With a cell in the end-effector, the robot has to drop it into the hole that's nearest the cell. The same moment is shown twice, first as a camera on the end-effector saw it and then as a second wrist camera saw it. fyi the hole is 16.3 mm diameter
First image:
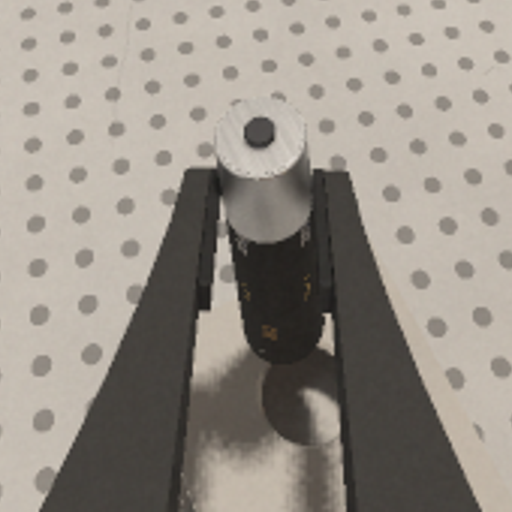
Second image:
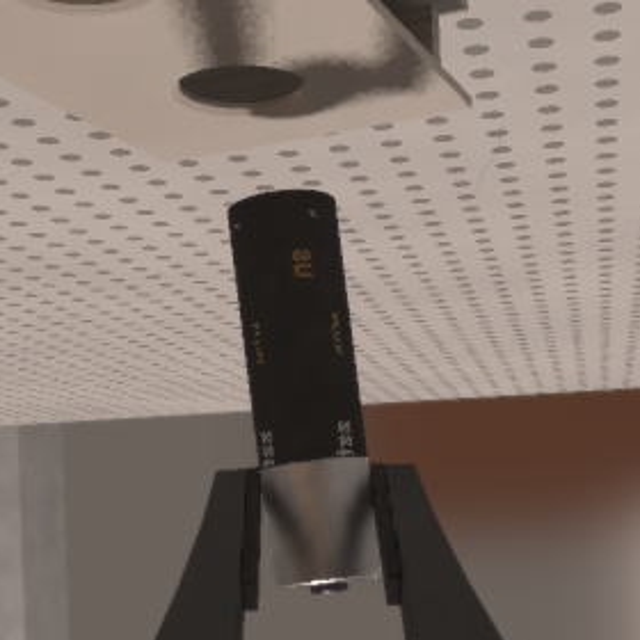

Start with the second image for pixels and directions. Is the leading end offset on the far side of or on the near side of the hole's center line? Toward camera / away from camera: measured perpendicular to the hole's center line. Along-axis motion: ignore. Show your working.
The second image: leading end at (281, 204), hole at (242, 92)
The first image: leading end at (283, 321), hole at (307, 391)
Let g be the gap along the axis, d the offset away from the second image's camera, and s the offset to the right in the second image
s ≈ 4.5 mm
In the second image it looks 13.9 mm out along the axis: 0.94 g + 0.35 d = 13.9
In the first image it looks 9.5 mm out along the axis: 0.44 g + 0.9 d - 0.04 s = 9.5
Solving: g = 13.2 mm, d = 4.3 mm
Answer: Far side
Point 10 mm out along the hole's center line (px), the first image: (309, 359)
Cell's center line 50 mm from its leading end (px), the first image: (260, 135)
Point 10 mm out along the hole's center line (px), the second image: (245, 170)
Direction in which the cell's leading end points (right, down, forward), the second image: [-0.12, -0.99, 0.01]
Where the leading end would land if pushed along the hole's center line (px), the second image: (277, 104)
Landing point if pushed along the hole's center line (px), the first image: (282, 363)
